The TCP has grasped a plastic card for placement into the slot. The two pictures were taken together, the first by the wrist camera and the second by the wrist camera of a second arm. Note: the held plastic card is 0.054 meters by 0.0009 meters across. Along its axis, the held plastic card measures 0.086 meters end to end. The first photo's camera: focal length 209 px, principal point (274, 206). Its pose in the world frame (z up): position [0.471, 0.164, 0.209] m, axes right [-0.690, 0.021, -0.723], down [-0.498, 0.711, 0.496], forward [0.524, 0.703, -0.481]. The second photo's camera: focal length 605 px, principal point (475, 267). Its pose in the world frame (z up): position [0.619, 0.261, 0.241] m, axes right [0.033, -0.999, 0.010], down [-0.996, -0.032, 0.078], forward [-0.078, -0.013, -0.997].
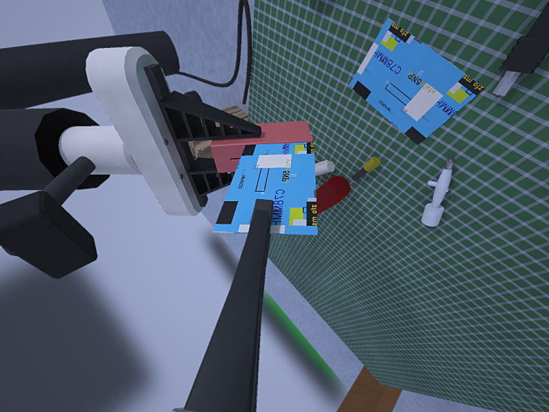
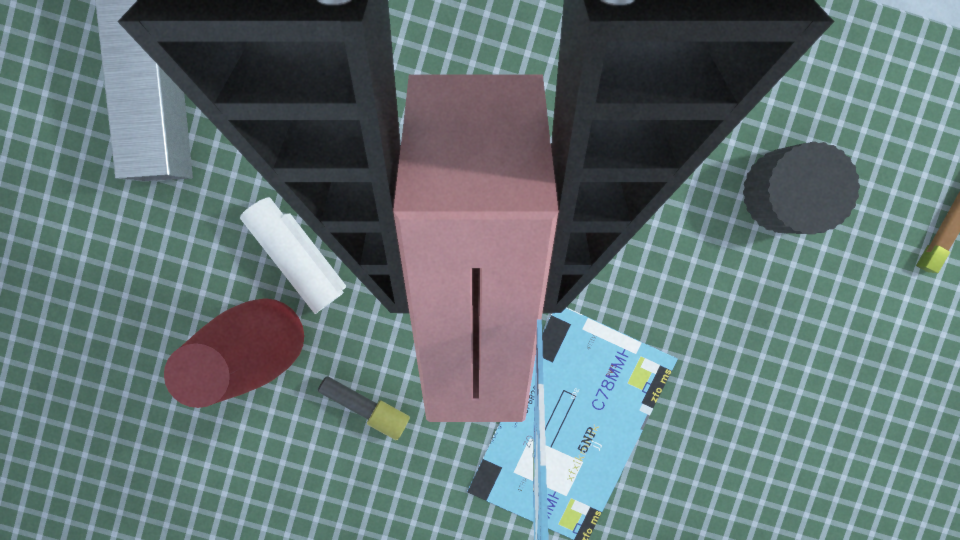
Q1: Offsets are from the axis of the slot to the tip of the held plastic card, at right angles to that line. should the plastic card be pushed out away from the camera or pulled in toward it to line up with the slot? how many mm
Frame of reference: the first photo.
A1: pushed out away from the camera, 15 mm
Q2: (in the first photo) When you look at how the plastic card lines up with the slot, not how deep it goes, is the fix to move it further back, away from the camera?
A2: Yes
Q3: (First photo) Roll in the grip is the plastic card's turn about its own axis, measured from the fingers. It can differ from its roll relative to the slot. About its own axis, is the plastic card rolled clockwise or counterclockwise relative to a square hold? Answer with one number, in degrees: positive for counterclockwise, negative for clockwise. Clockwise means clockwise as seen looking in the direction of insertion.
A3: +8
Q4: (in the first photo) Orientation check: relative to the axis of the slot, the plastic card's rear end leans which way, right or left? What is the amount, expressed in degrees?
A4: 8° left
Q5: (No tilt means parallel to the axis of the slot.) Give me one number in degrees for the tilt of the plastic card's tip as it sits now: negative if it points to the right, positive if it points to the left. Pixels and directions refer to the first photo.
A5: -8°
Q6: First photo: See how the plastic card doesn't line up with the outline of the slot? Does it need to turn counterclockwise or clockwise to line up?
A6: clockwise
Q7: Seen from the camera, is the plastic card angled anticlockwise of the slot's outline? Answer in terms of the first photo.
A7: Yes
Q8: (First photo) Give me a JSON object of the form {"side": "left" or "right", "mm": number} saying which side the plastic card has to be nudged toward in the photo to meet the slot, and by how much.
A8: {"side": "left", "mm": 14}
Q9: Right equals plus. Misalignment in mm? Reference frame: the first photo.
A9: 14 mm
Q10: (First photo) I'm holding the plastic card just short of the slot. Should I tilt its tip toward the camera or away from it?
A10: Away from the camera.
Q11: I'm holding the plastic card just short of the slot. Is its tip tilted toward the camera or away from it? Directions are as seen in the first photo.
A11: Toward the camera.
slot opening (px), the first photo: (262, 157)
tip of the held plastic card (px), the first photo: (279, 143)
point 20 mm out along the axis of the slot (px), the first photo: (262, 170)
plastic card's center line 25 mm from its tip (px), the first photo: (275, 162)
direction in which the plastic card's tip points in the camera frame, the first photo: [0.11, -0.73, 0.68]
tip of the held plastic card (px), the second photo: (536, 395)
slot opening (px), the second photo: (476, 345)
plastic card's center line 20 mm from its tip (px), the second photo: (538, 477)
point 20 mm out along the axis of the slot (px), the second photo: (476, 433)
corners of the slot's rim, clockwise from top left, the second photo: (471, 271), (480, 271), (479, 398), (473, 398)
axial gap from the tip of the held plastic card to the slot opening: 5 mm
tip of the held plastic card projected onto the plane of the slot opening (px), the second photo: (535, 375)
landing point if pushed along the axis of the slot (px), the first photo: (278, 140)
